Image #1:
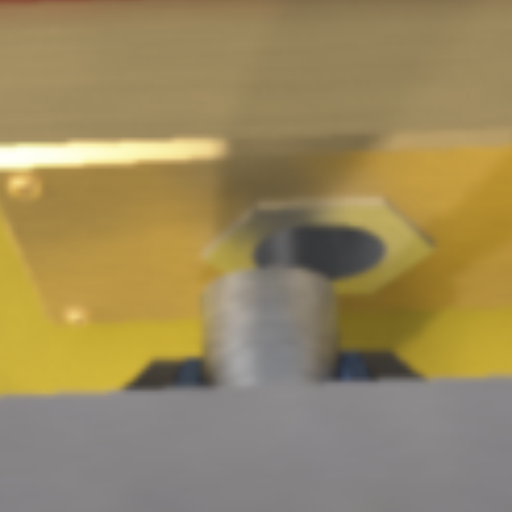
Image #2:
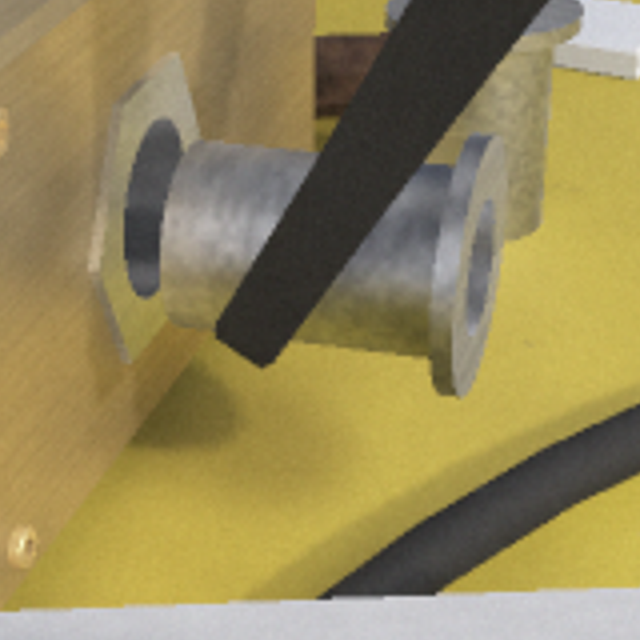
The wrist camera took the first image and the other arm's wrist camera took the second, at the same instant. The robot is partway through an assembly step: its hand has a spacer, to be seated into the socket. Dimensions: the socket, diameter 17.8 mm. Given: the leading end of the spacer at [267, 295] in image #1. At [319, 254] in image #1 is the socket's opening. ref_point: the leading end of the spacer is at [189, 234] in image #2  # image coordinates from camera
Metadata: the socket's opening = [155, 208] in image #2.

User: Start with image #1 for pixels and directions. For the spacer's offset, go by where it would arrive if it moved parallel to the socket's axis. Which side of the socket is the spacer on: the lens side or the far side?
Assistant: the lens side

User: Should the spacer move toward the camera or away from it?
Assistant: away
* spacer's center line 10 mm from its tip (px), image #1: [271, 369]
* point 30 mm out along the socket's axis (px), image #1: [331, 477]
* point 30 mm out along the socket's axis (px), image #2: [458, 242]
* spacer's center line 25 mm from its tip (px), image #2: [453, 264]
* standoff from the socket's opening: 6.0 mm
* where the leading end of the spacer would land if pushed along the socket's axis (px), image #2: [130, 227]
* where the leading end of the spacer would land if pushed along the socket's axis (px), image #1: [266, 253]

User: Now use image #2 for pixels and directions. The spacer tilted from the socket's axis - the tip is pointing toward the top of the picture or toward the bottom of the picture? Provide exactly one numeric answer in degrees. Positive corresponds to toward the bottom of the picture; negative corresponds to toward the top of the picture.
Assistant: 0
